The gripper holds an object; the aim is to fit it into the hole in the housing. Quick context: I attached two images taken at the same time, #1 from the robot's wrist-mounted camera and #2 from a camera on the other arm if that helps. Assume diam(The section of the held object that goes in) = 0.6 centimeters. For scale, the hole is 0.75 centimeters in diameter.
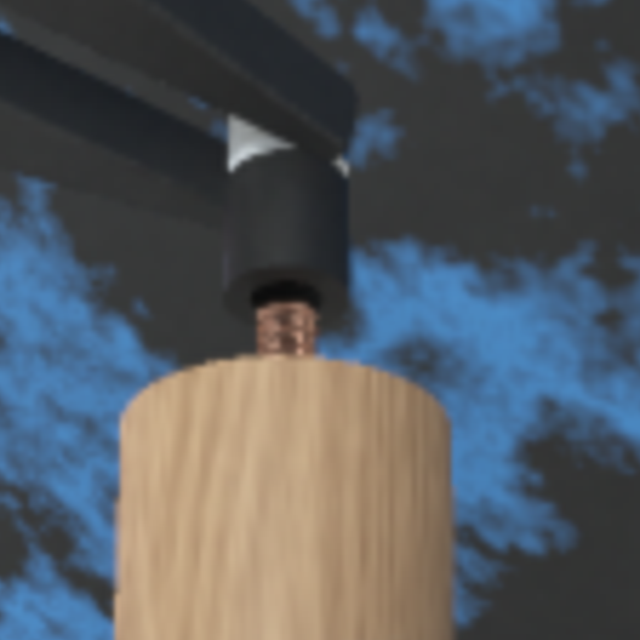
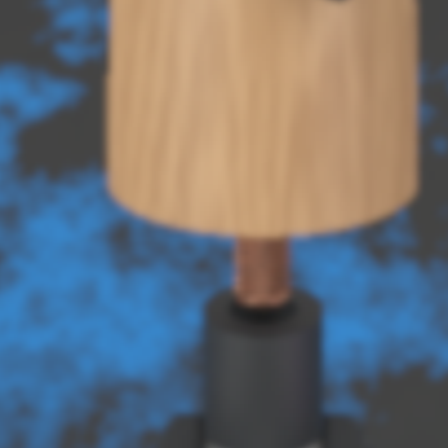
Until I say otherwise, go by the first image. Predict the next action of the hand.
It's lined up and straight, so slide it straight in.
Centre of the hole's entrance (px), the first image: (286, 300)
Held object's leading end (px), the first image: (286, 315)
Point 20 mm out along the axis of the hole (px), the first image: (285, 483)
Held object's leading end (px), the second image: (263, 292)
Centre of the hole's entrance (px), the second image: (263, 308)
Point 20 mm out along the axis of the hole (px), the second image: (263, 130)
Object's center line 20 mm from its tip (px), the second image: (263, 113)
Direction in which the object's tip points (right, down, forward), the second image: [0.00, 0.97, 0.24]
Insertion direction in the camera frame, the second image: [0.00, 0.97, 0.24]
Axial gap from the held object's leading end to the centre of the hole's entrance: 1.8 mm
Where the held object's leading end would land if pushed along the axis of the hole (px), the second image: (263, 308)
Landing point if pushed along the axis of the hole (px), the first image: (286, 300)

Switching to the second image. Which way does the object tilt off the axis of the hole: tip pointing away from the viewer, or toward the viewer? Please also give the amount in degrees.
0 deg
